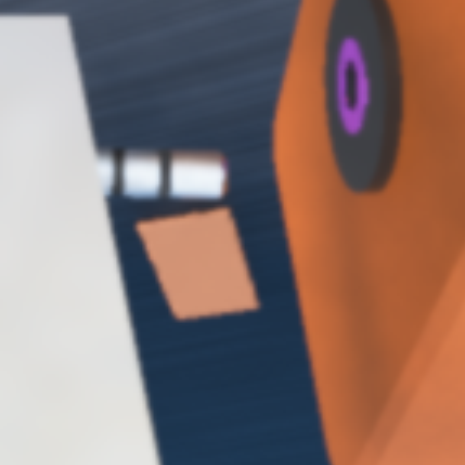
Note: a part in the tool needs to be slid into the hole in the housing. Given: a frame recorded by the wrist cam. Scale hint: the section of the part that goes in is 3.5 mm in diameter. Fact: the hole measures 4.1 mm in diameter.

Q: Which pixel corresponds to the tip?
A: (225, 175)

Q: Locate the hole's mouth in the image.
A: (351, 85)

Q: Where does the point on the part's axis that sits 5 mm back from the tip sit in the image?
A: (159, 173)

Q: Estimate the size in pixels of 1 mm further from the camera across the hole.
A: 3.6

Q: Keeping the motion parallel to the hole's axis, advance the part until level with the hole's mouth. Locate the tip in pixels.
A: (362, 175)

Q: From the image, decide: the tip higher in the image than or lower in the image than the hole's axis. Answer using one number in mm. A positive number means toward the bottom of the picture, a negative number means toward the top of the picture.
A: +7

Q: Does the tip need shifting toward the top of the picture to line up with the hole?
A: yes

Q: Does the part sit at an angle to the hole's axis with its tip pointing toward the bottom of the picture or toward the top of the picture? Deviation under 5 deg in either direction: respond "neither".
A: neither

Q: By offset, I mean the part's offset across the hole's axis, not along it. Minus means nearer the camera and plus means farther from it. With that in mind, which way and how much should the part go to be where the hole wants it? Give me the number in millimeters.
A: +2 mm

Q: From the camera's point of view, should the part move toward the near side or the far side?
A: Toward the far side.

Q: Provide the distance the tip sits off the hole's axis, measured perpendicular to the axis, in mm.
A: 7 mm
